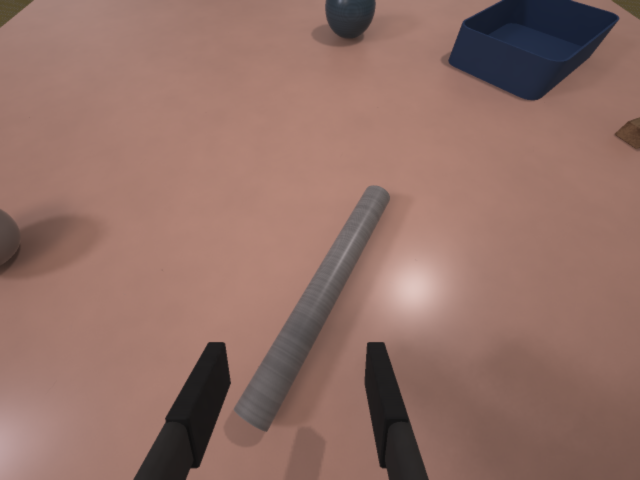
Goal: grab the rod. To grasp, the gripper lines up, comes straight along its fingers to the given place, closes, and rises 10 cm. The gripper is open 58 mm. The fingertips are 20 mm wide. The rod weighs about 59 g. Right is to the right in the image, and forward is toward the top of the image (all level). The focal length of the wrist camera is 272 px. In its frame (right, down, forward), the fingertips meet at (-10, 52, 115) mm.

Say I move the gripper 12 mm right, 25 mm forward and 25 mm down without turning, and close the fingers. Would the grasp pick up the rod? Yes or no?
No
